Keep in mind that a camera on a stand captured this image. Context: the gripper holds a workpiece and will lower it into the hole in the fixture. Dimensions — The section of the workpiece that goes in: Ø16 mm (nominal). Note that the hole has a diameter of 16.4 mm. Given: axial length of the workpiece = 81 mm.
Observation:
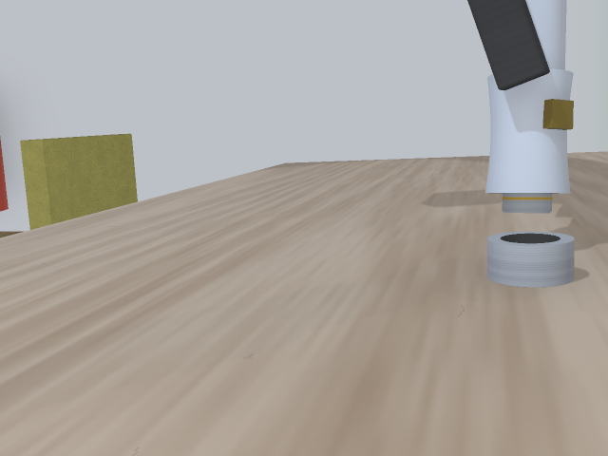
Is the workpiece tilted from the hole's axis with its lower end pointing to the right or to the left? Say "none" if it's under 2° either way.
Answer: none

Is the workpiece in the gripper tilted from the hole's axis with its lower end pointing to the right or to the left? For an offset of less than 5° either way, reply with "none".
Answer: none

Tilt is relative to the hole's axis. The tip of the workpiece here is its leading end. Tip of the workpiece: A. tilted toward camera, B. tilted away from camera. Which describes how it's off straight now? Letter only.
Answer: A

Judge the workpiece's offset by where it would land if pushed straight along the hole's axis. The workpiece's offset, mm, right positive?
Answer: -1.0 mm

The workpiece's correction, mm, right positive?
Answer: 1.0 mm

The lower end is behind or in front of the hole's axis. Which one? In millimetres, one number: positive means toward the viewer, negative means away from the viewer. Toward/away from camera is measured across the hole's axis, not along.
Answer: -38.7

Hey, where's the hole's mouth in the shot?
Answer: x=530, y=238

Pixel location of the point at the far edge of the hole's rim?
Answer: x=529, y=233

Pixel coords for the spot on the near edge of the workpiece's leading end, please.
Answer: x=526, y=213

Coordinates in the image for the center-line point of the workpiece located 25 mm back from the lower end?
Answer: x=528, y=138

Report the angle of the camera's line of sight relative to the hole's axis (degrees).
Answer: 80

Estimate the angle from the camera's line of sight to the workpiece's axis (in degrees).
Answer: 89

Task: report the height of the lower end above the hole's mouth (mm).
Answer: 1.9

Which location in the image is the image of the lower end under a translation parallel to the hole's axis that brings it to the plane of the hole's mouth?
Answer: x=526, y=218

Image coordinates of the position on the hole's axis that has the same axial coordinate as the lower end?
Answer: x=530, y=231
